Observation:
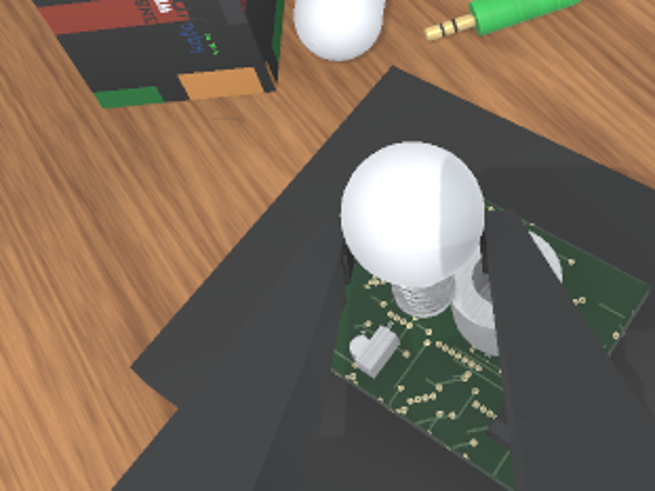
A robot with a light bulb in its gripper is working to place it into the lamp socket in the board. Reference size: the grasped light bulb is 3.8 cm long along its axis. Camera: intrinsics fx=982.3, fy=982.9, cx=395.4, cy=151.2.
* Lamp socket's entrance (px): (503, 276)
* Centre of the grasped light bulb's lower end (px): (424, 290)
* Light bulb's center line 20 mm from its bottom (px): (415, 234)
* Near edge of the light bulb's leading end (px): (429, 318)
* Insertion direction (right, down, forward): [0.16, 0.57, 0.81]
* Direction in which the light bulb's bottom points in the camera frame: [0.10, 0.60, 0.80]
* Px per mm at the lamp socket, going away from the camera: 4.5
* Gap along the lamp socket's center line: 10.6 mm
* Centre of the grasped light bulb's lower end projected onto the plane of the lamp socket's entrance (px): (431, 315)
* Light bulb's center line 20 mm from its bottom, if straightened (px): (408, 237)

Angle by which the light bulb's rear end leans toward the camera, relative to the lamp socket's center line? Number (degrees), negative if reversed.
-1

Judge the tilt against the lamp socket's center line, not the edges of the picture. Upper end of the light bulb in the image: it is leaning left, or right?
right

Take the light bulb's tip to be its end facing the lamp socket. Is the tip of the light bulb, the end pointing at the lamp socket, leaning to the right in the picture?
No

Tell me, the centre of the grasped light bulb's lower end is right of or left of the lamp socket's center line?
Left

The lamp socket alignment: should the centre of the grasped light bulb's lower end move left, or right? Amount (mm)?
Right, 15.5 mm

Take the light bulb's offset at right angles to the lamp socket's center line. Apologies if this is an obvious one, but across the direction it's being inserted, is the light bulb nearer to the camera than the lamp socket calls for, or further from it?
nearer
